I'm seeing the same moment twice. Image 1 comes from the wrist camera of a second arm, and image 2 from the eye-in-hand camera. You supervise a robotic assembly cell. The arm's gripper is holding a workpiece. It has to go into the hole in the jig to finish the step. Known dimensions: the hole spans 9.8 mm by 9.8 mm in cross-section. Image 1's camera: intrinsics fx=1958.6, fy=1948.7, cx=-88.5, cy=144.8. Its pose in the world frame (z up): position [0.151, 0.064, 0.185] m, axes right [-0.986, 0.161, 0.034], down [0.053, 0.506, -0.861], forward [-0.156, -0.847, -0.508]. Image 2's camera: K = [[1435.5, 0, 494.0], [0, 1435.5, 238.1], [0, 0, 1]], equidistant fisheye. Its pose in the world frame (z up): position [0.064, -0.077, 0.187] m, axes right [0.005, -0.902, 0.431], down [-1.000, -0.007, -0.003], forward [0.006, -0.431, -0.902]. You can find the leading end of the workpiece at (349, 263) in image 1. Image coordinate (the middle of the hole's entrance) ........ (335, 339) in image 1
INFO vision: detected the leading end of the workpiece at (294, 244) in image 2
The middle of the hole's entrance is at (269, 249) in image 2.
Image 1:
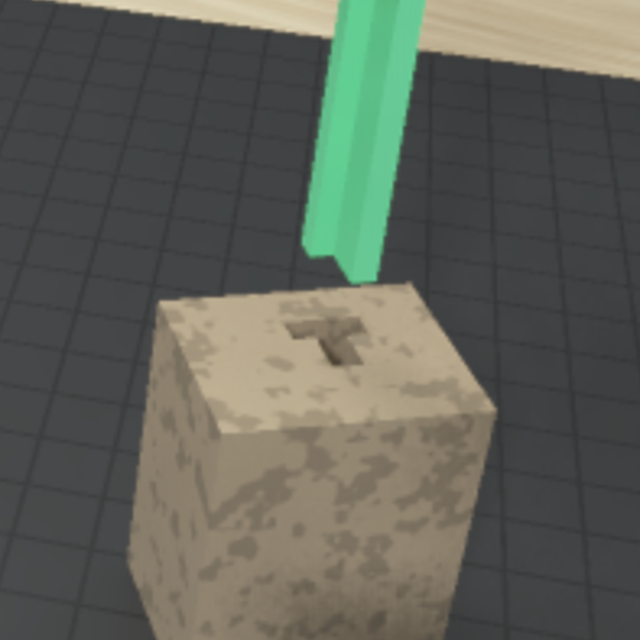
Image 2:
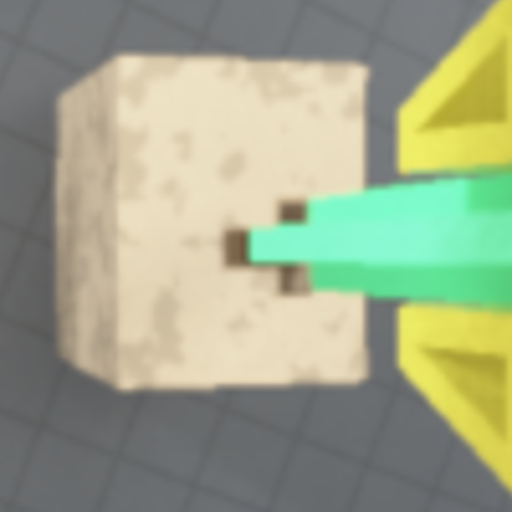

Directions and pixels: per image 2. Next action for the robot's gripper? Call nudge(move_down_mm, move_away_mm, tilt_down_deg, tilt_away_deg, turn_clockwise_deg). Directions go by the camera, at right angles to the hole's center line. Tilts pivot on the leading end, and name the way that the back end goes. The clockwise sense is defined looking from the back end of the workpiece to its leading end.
nudge(0.5, 1.1, 0, 0, 0)
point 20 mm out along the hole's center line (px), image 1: (360, 201)
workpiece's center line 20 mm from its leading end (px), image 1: (373, 119)
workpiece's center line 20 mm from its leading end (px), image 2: (367, 242)
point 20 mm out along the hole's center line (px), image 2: (332, 250)
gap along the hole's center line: 12 mm
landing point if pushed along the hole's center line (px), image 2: (259, 244)
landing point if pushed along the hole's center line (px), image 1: (334, 344)
